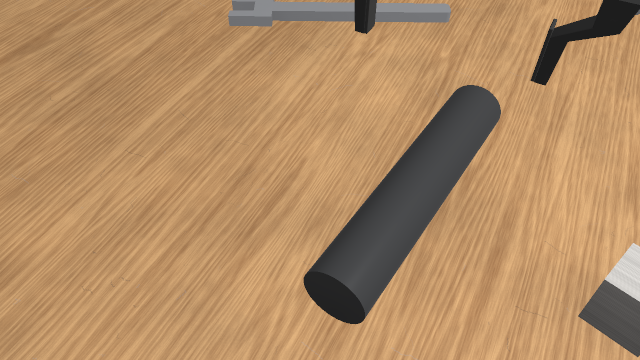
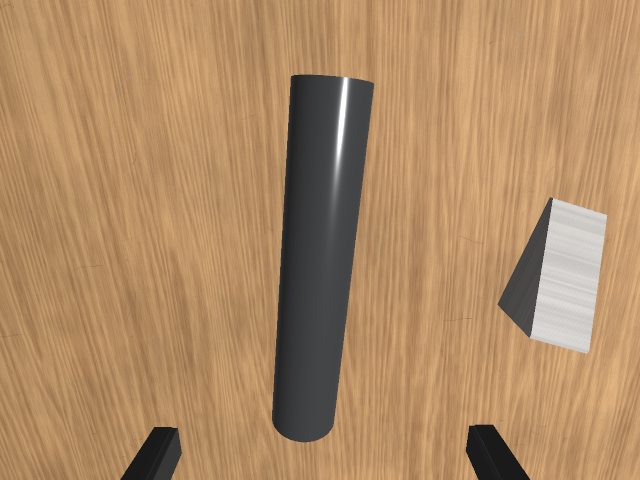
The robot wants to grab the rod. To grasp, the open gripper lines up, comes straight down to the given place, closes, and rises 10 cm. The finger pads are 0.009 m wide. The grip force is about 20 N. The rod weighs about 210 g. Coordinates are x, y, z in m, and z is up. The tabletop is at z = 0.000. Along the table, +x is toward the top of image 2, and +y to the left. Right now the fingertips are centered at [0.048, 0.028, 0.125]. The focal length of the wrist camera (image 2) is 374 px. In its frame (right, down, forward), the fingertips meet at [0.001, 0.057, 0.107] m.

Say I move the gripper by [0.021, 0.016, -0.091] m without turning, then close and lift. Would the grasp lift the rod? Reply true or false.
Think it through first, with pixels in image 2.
Open fingertips: [209, 259] and [372, 257]
Their height above the table: 0.034 m
Way in: clear.
The fingers overlap it by 0.005 m from their tips.
They meet a corner or a slope.
That's too steep for friction to hold.
Answer: false

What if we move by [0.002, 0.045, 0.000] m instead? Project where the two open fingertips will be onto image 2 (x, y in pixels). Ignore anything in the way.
[22, 433] and [310, 431]

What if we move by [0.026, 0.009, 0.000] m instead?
[136, 363] and [445, 360]

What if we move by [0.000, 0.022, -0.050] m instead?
[169, 342] and [367, 340]

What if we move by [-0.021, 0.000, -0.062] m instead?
[233, 365] and [411, 364]

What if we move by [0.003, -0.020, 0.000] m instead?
[247, 430] and [537, 428]

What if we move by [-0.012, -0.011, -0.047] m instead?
[250, 371] and [447, 370]

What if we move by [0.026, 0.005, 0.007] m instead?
[138, 379] and [472, 376]
